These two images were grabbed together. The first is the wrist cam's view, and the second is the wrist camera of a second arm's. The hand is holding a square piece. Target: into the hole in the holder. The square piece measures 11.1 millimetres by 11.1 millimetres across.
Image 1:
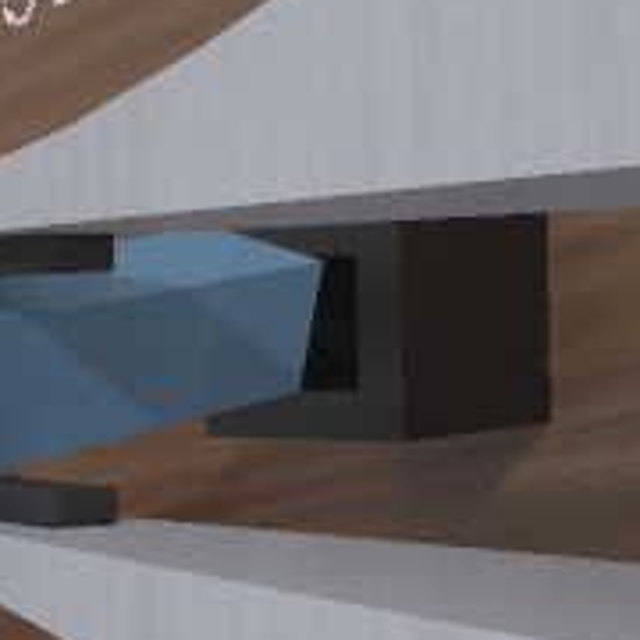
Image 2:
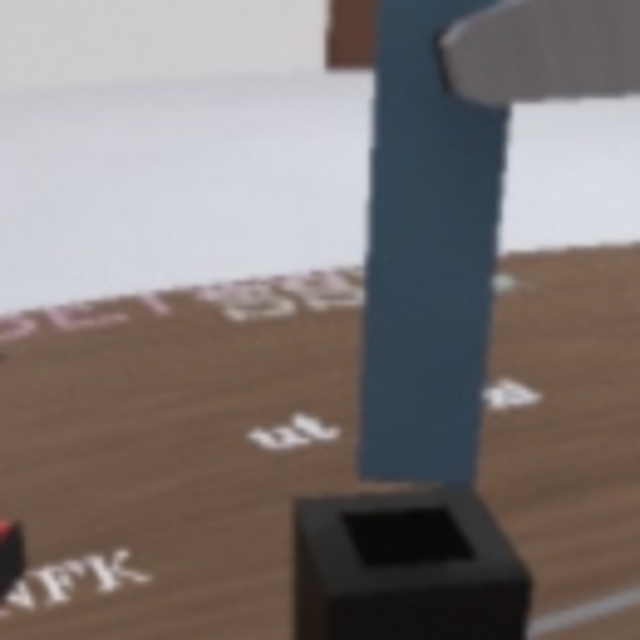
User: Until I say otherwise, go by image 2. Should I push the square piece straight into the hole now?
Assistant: No. Tilt the square piece's rear end 6° away from the viewer, pivoting on its tip. Twist it 17° anticlockwise, as seen from its rear end. Move the square piece 0.6 mm to the left and 1.9 mm toward the viewer. Then push it straight in.
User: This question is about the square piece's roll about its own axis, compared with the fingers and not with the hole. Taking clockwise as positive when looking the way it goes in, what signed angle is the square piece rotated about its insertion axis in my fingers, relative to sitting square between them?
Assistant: 17°
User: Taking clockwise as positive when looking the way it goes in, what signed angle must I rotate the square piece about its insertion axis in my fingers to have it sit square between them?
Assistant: -17°
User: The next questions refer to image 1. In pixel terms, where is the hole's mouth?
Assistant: [298, 323]
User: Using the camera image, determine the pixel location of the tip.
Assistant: [259, 306]
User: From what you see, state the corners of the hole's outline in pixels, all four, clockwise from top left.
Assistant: [240, 258], [356, 254], [359, 392], [243, 390]
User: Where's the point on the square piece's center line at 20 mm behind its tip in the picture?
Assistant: [109, 338]
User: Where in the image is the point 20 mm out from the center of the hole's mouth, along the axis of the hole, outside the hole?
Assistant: [160, 331]
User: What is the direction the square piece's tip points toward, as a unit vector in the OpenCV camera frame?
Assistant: [0.69, -0.12, 0.71]
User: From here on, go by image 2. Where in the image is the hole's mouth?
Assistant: [407, 535]
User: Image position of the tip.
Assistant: [418, 458]
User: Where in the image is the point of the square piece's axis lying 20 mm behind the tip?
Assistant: [431, 266]
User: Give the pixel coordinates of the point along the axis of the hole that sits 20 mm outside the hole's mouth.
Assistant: [418, 344]
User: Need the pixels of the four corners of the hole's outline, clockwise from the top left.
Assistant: [338, 513], [446, 505], [480, 559], [362, 569]
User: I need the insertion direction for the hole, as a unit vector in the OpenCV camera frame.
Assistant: [-0.07, 0.88, 0.48]
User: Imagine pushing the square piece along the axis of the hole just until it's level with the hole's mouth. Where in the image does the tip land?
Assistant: [414, 527]
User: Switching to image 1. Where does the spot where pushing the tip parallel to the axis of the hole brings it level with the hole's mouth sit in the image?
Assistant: [309, 304]
